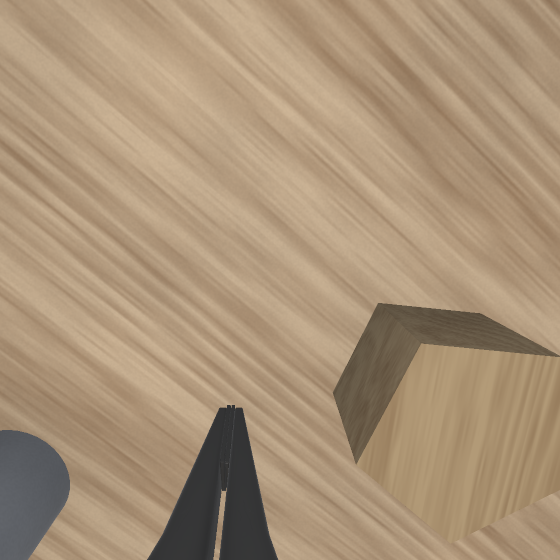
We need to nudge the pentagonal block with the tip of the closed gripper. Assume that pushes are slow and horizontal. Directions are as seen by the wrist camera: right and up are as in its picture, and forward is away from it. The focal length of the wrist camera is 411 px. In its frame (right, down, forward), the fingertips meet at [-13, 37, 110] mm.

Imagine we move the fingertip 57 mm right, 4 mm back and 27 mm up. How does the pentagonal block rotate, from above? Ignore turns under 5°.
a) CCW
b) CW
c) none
b
